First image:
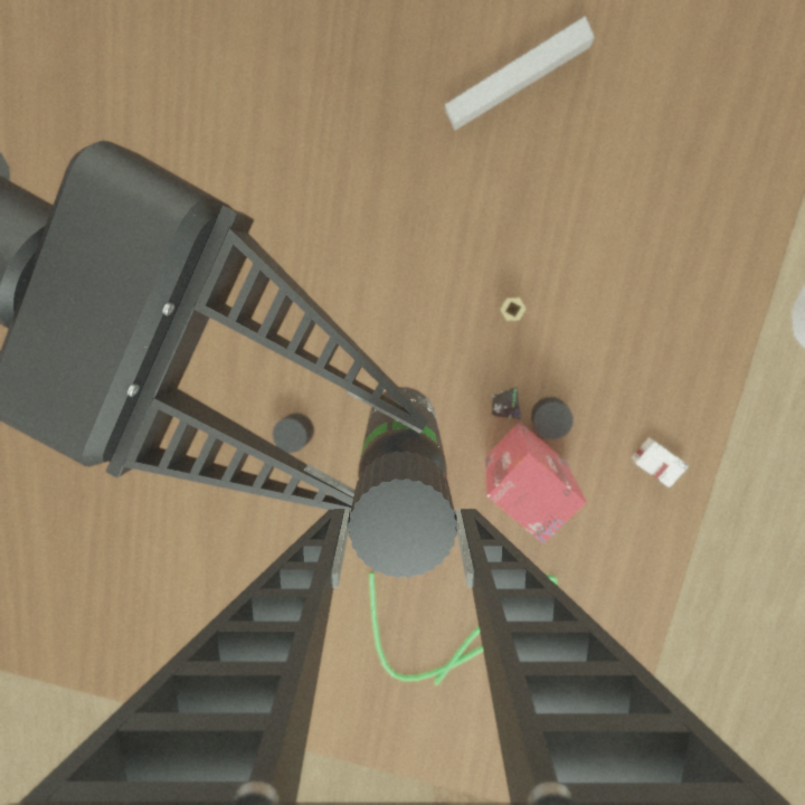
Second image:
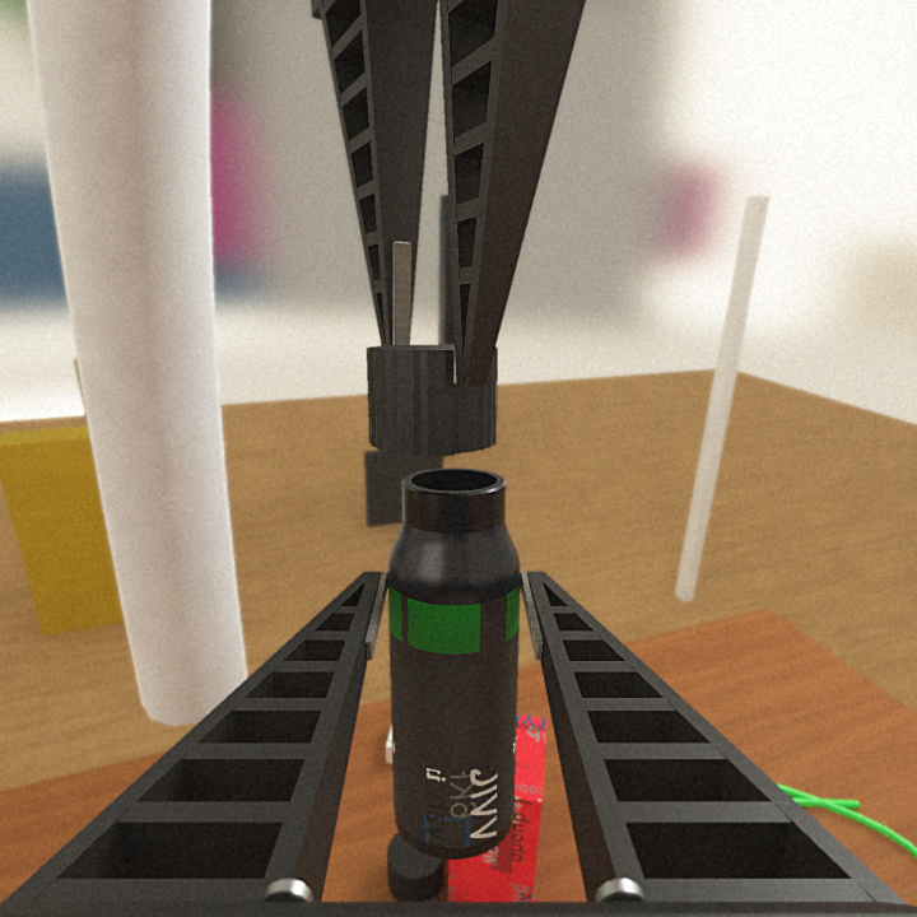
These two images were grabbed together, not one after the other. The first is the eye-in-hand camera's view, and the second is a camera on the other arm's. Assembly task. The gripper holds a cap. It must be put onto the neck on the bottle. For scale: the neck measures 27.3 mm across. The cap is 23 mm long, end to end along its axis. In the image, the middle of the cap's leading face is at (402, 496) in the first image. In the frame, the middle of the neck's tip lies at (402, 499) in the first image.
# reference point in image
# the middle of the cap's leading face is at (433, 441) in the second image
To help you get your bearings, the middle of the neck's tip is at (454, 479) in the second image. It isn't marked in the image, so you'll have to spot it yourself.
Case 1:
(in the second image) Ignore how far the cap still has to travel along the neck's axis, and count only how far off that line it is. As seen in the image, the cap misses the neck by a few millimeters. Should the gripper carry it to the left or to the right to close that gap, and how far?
To the right, 5 mm
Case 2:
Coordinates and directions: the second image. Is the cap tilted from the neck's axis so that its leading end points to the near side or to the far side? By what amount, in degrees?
0 degrees
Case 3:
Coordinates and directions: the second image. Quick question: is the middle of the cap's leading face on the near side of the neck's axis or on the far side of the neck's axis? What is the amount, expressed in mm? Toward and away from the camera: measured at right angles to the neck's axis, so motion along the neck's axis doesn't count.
near side, 3 mm
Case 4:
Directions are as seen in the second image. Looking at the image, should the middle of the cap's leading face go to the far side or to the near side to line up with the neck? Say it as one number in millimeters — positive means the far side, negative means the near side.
3
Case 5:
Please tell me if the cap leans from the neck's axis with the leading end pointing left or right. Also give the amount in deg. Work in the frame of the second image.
0 degrees
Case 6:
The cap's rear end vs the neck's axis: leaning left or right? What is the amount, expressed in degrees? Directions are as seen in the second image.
0 degrees
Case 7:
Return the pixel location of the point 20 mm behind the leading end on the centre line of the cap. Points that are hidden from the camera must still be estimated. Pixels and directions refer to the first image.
(402, 524)
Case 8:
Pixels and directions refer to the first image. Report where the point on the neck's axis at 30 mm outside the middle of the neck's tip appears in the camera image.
(402, 541)
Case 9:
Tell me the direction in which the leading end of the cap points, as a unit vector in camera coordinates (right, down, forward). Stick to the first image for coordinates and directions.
[0.01, -0.26, 0.97]
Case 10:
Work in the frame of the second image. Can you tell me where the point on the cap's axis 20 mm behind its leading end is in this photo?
(432, 361)
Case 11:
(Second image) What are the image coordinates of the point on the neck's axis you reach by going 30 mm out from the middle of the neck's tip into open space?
(454, 363)
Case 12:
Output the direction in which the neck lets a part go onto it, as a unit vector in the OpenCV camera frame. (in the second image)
[0.00, 0.97, 0.23]
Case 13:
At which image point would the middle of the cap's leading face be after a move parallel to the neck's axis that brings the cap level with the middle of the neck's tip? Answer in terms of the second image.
(433, 482)
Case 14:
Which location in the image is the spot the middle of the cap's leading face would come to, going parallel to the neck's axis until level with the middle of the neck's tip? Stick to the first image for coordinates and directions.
(402, 483)
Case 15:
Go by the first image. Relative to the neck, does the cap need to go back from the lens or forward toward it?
Back from the lens, 6 mm.
